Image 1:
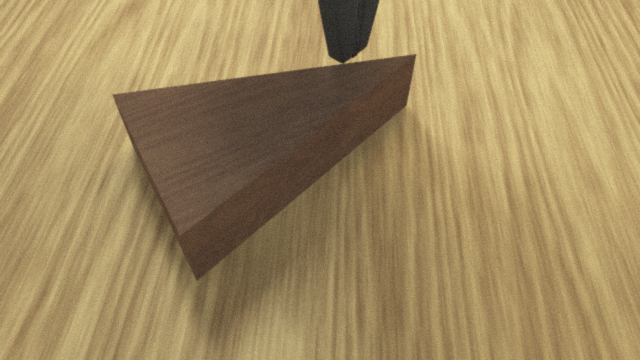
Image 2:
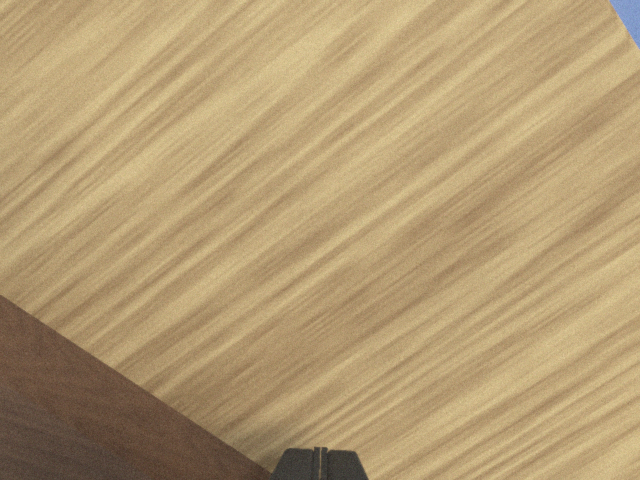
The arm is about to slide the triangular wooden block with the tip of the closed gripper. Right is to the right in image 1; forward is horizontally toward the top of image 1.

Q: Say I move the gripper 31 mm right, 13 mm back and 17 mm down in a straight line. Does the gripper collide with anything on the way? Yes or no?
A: Yes
